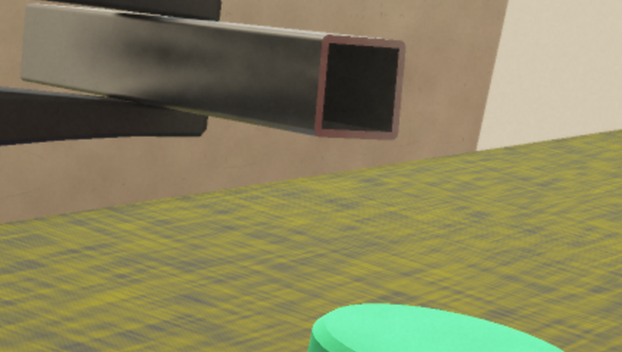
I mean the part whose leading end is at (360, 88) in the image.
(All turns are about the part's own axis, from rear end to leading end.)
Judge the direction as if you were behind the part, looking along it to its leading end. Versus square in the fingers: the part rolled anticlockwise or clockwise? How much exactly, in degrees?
Clockwise, 2 degrees

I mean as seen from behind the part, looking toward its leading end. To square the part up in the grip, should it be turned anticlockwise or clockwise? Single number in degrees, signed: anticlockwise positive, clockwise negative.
+2
